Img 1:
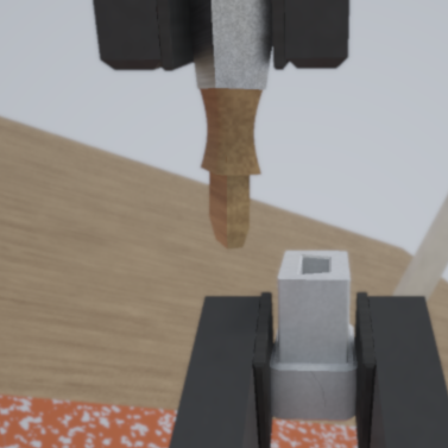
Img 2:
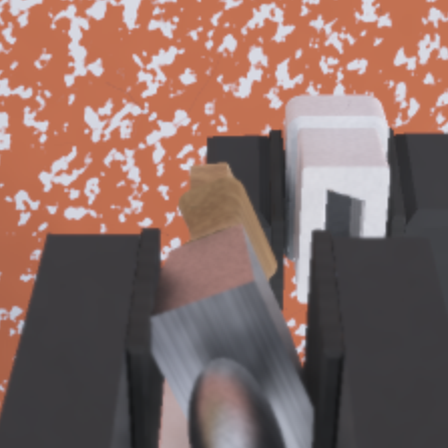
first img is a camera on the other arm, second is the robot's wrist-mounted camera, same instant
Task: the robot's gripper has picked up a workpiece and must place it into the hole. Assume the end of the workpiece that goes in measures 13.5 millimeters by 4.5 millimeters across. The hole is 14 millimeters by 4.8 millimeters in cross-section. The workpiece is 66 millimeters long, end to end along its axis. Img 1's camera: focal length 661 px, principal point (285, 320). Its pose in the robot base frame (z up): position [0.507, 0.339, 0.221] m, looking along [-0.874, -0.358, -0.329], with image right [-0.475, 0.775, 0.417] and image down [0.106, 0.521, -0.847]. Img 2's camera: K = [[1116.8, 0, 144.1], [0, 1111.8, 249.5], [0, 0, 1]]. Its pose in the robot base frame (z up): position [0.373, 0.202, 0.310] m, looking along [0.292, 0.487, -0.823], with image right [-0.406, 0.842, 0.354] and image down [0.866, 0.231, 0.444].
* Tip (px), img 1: (229, 243)
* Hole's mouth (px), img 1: (315, 263)
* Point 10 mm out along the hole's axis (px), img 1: (315, 205)
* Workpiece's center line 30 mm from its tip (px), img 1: (230, 68)
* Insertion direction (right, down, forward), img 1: [0.01, 0.95, 0.32]
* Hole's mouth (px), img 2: (342, 237)
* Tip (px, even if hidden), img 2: (225, 191)
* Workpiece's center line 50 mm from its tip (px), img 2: (237, 413)
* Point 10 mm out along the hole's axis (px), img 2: (348, 273)
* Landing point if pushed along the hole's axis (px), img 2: (226, 185)
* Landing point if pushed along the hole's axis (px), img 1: (229, 253)
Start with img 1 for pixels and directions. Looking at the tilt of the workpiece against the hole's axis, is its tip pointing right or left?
Left
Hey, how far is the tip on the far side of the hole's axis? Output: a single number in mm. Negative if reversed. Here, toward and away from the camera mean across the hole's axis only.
9
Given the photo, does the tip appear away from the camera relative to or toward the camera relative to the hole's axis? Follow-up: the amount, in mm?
Away, 9 mm
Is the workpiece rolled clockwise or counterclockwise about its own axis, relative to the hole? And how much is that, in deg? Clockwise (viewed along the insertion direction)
Counterclockwise, 22°
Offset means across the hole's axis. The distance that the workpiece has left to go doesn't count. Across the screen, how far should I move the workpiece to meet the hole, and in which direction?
15 mm to the right
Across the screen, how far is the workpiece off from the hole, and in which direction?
15 mm to the left
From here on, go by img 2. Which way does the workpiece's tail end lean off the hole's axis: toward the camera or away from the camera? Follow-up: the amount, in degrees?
0°
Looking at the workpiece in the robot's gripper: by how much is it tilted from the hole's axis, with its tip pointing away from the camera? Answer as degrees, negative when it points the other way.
0
